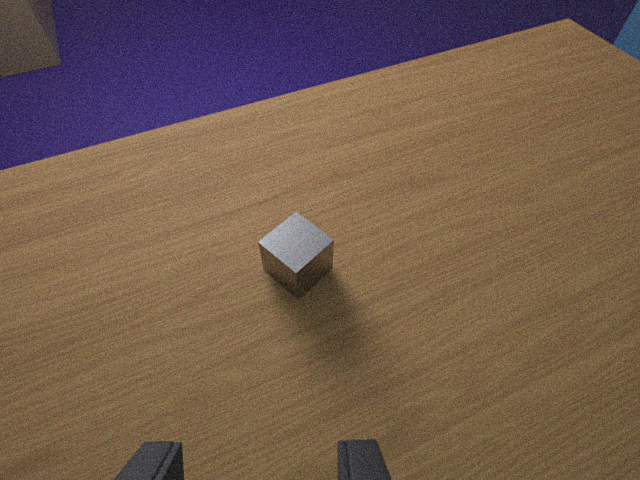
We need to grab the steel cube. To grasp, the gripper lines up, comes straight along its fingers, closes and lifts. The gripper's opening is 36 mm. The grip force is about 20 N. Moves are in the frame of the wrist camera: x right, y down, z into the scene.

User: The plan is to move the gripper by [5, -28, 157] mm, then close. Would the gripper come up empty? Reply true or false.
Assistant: true
